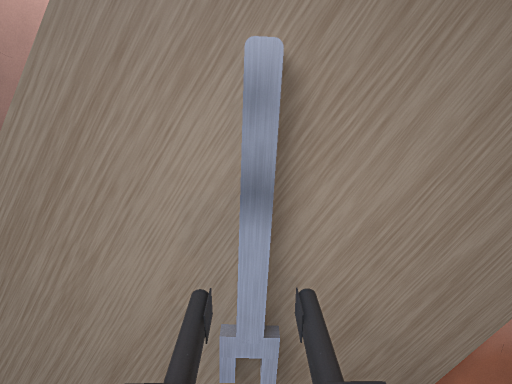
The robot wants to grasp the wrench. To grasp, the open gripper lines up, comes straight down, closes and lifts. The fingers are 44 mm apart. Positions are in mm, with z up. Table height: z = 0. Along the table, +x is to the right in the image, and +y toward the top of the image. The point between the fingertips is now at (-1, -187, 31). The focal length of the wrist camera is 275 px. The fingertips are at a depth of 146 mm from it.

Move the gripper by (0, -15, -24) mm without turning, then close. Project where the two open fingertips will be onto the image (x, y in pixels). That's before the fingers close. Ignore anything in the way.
(218, 294) and (288, 294)

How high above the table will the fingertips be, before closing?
7 mm

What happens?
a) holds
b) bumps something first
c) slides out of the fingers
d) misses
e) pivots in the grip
a

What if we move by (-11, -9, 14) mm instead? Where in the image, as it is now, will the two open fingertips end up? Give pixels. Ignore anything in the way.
(187, 336) and (277, 335)

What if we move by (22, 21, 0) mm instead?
(254, 265) and (341, 265)

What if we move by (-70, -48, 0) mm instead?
(94, 369) and (170, 368)
